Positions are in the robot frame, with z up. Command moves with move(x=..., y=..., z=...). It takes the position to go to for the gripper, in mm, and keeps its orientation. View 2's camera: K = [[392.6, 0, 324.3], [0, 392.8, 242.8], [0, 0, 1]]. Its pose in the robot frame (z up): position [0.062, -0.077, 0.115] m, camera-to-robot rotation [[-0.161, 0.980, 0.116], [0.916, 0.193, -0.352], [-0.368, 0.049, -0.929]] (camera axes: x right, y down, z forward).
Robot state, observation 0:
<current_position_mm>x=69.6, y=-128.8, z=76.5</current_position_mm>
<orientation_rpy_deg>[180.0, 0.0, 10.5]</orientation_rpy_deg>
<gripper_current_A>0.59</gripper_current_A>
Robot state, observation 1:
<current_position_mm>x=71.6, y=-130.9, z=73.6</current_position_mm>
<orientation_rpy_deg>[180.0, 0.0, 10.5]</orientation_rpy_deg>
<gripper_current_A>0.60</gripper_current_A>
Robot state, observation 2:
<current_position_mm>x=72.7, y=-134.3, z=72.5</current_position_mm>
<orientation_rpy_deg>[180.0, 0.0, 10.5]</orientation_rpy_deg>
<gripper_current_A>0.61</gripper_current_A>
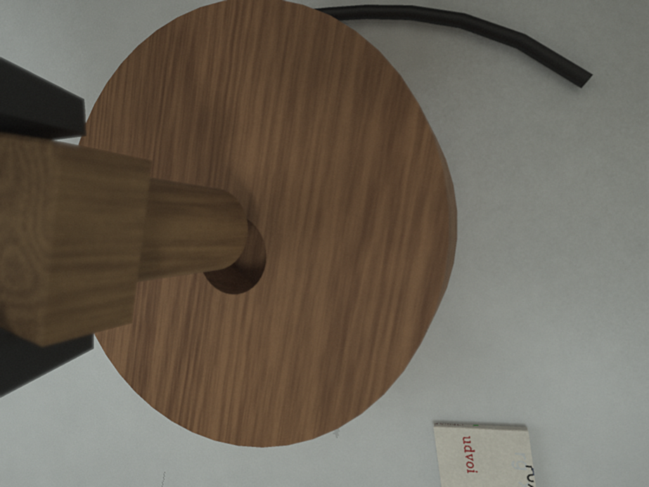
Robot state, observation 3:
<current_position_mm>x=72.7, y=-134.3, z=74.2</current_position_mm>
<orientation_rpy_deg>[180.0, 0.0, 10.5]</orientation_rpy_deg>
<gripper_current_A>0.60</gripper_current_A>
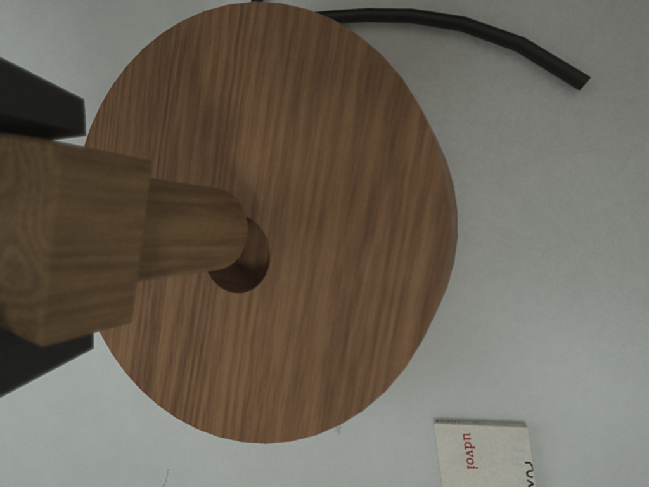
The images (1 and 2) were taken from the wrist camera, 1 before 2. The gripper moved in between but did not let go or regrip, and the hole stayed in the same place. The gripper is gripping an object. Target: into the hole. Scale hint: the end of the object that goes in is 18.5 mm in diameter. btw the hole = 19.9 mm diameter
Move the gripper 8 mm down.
move(x=72.7, y=-134.3, z=66.2)
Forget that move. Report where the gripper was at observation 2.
x=72.7, y=-134.3, z=72.5
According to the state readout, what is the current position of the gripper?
x=72.7, y=-134.3, z=74.2
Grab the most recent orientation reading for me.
[180.0, 0.0, 10.5]
